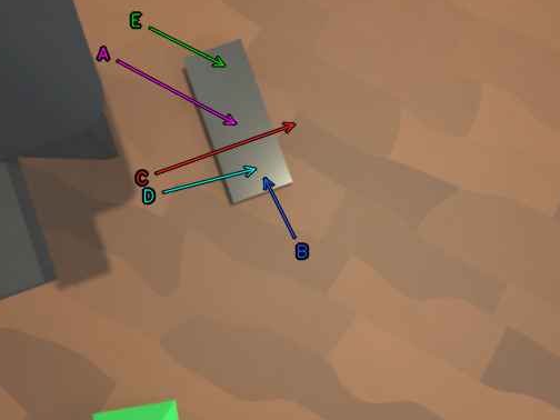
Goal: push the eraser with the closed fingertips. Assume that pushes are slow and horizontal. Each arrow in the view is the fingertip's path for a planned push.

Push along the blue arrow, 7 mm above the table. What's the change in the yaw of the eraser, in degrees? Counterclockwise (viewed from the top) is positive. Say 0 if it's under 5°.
0
